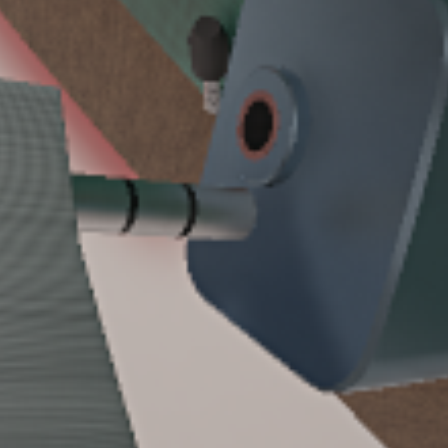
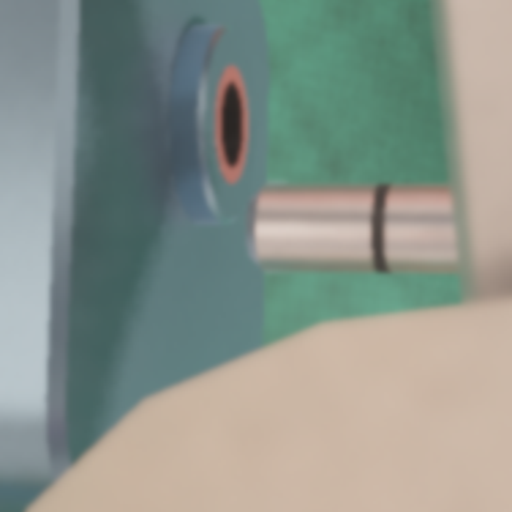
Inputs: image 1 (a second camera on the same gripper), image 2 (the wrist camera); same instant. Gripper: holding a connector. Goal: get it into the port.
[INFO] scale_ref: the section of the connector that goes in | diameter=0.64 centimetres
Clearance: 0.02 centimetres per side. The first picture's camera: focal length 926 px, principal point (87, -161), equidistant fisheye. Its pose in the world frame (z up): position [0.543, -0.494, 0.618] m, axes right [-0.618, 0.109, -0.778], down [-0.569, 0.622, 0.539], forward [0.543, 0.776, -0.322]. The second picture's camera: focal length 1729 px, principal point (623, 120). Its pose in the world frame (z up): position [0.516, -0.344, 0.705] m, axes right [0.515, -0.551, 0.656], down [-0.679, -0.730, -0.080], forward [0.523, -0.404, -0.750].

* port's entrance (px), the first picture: (257, 125)
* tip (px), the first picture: (246, 214)
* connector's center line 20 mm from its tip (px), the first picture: (95, 203)
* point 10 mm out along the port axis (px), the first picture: (190, 118)
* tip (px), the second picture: (253, 227)
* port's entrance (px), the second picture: (231, 124)
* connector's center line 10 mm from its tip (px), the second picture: (392, 228)
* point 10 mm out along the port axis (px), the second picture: (359, 124)
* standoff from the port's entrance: 4.4 mm
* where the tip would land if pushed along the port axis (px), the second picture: (193, 227)
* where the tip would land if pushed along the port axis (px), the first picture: (276, 215)

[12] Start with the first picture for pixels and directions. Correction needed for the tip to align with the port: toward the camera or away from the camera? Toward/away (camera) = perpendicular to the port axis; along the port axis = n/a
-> away

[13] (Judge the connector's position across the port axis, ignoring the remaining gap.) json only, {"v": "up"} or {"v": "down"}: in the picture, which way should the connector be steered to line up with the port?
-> {"v": "up"}

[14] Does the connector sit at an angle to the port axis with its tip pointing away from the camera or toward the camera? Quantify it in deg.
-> away, 1°

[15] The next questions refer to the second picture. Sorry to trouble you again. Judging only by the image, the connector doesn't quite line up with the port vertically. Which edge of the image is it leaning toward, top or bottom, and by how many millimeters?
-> Bottom, 7.6 mm

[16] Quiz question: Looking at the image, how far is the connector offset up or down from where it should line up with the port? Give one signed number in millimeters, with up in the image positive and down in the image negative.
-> -7.6 mm
